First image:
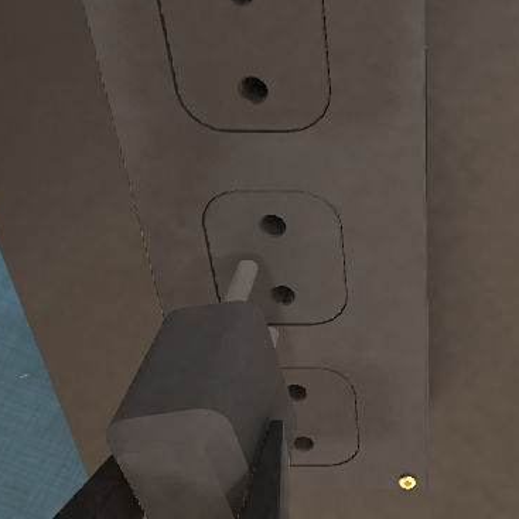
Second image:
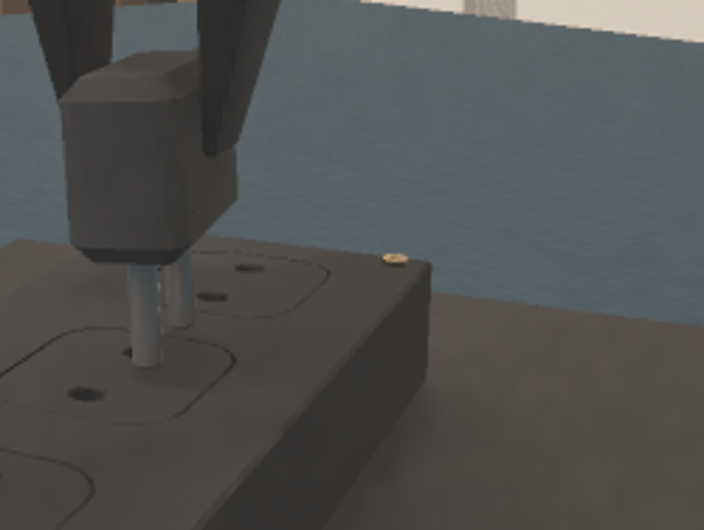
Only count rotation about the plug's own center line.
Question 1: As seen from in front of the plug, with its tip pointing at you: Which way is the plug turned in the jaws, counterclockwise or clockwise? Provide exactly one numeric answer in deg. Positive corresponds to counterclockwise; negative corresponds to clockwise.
-7
